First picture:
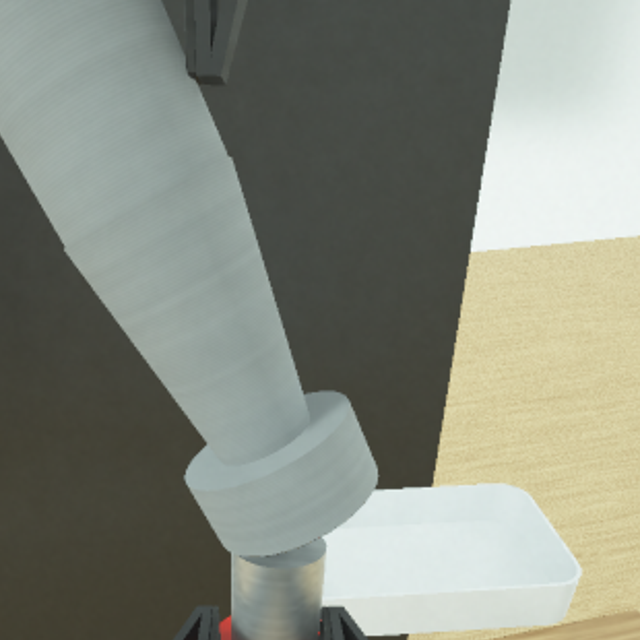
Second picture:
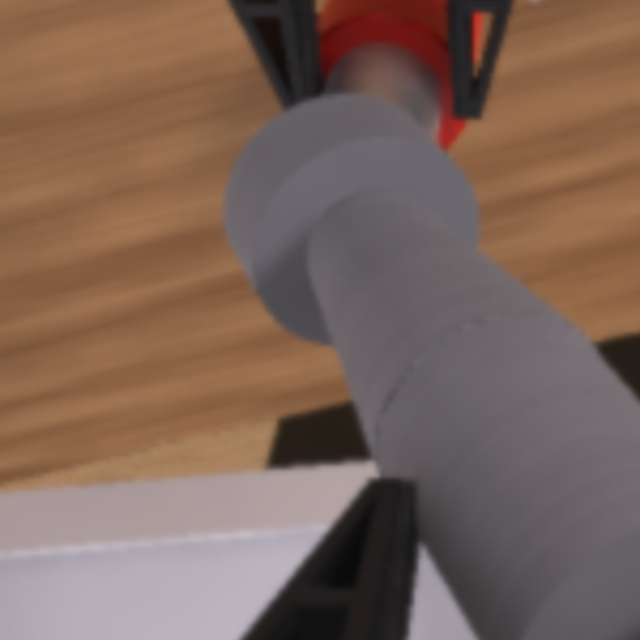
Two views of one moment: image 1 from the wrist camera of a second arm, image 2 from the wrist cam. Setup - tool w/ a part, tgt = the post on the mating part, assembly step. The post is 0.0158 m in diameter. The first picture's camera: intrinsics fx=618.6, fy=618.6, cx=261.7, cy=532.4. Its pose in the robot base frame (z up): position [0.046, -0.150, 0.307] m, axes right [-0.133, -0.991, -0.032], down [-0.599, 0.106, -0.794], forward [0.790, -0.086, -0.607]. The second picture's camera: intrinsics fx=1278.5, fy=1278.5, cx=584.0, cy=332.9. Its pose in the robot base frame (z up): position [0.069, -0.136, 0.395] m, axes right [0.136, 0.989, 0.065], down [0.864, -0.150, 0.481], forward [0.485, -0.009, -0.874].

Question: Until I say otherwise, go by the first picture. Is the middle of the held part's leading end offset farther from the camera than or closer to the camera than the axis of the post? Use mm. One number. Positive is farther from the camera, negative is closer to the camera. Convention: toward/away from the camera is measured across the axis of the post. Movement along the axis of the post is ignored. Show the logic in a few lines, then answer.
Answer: The first picture: leading end at (297, 503), post at (279, 543)
The second picture: leading end at (335, 198), post at (366, 171)
Let g be the gap along the axis, d the offset away from the first picture's camera, and s the offset to the right in the first picture
s ≈ 2.6 mm
In the first picture it looks 6.5 mm out along the axis: 0.88 g + 0.48 d - 0.01 s = 6.5
In the second picture it looks 4.0 mm out along the axis: 0.54 g + 0.82 d + 0.2 s = 4.0
Solving: g = 8.0 mm, d = -1.0 mm
Final answer: -1.0

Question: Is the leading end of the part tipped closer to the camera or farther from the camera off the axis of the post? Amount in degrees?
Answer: 4 deg farther

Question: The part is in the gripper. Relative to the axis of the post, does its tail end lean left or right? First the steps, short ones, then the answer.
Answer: Leading end at (297, 503)
50 mm back along its center line: (130, 172)
If it were straight, that would be at (320, 125)
The difference has a component of 186.5 px left
At about 8.25 px/mm, that's 186.5 / 8.25 = 22.6 mm
Its tail end leans asin(22.6 / 50) = 27° that way, so its leading end points right
Final answer: Left
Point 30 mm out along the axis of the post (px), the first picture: (287, 359)
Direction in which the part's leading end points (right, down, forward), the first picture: [0.43, 0.78, 0.45]
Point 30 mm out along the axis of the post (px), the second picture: (330, 318)
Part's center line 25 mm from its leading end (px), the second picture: (411, 304)
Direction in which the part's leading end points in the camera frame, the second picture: [-0.46, -0.53, 0.72]
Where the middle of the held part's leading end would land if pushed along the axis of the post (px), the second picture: (345, 163)
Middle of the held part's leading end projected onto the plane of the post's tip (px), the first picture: (294, 547)
